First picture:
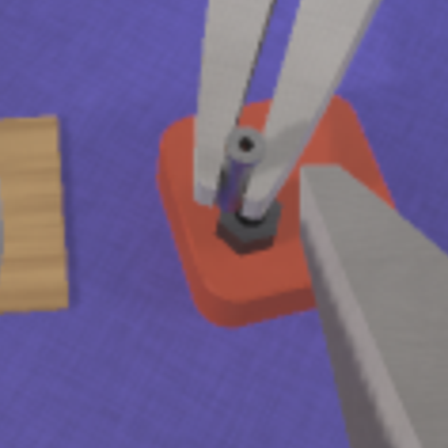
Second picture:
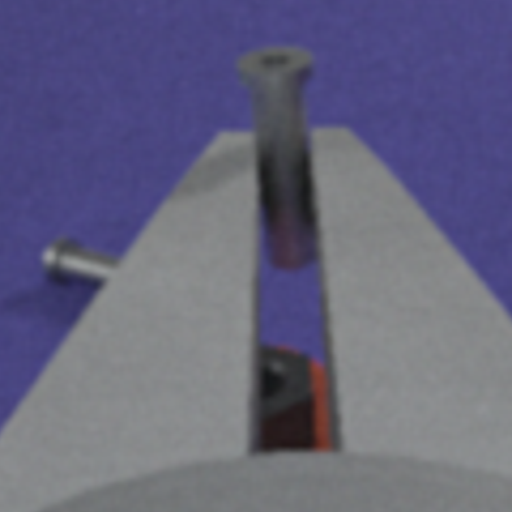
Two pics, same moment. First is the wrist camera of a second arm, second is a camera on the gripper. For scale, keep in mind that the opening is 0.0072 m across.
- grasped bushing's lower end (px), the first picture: (228,200)
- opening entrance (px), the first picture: (250,212)
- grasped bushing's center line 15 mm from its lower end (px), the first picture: (238,169)
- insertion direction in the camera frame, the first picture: [-0.06, 0.52, 0.85]
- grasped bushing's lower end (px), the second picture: (292,256)
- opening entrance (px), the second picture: (254,378)
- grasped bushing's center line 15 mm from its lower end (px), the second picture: (282,148)
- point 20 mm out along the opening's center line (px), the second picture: (245,238)
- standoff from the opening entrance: 13.8 mm
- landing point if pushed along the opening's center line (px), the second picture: (297,349)
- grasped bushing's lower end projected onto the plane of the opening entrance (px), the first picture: (222,226)

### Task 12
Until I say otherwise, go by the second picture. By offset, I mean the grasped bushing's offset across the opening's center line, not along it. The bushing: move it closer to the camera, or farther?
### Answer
Closer

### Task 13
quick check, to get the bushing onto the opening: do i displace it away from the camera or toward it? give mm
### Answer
toward the camera, 5.6 mm

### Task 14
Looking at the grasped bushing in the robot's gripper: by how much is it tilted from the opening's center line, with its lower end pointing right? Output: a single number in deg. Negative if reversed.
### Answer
2

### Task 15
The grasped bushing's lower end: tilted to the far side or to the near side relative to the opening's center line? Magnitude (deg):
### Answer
0°
